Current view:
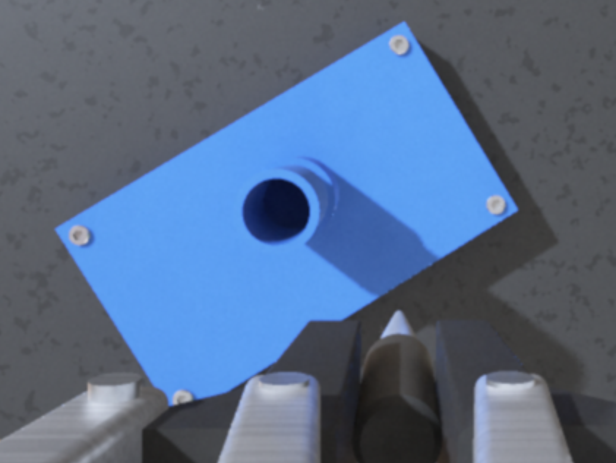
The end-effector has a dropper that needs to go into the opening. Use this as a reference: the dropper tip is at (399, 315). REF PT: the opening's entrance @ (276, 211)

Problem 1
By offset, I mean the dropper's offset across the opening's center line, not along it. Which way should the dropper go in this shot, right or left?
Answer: It should go left.
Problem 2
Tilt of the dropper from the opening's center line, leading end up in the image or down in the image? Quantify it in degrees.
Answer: 0.0°
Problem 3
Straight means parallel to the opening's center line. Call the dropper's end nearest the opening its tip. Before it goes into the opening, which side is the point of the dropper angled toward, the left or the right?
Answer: It's angled toward the right.
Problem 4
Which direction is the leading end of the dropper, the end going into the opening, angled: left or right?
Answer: right
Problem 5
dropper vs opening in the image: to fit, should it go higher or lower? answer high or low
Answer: high
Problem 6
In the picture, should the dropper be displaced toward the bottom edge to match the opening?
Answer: No
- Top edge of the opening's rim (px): (276, 178)
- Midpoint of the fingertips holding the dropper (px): (398, 385)
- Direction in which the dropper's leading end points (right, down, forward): [-0.06, 0.01, 1.00]
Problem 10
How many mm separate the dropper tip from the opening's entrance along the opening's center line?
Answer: Unclear from nearly end-on: probably 21 to 42 mm. A look from the side would help.
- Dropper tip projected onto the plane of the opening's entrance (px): (395, 293)
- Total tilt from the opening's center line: 2.1°
